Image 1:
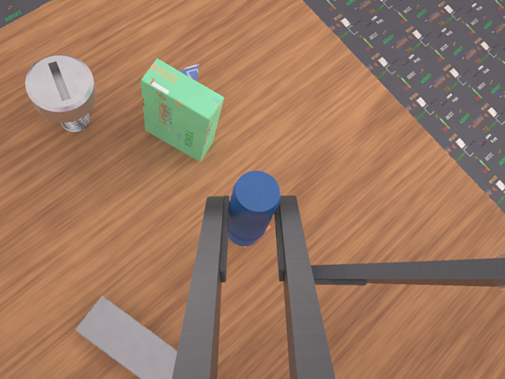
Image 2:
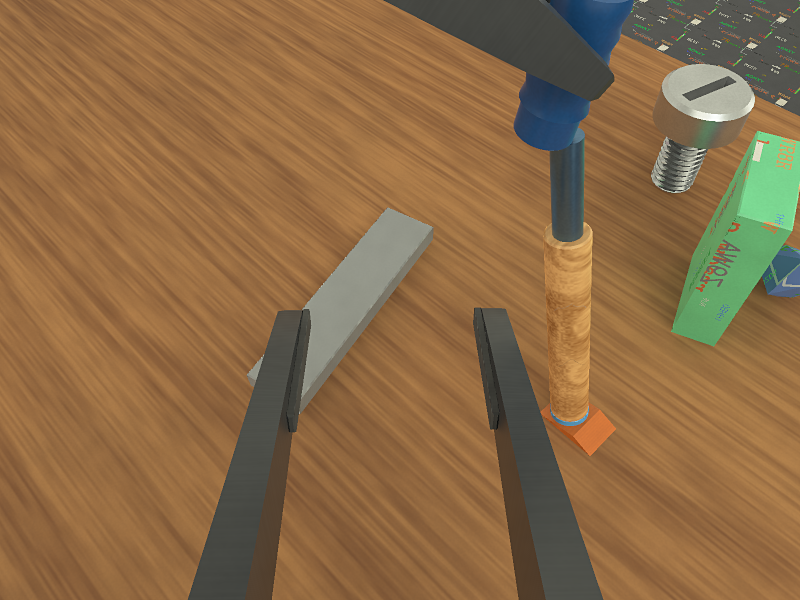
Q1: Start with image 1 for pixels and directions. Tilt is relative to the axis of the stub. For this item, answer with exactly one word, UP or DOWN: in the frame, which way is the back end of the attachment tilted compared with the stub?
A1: UP
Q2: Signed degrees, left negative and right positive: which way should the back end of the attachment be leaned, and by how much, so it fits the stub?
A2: -8°
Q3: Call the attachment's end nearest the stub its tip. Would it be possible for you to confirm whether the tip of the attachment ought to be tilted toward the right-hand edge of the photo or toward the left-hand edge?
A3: It ought to be tilted toward the right-hand edge.
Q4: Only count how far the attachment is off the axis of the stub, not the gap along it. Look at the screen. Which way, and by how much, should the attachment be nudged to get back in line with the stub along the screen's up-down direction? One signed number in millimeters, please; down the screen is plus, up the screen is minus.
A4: -6.0 mm
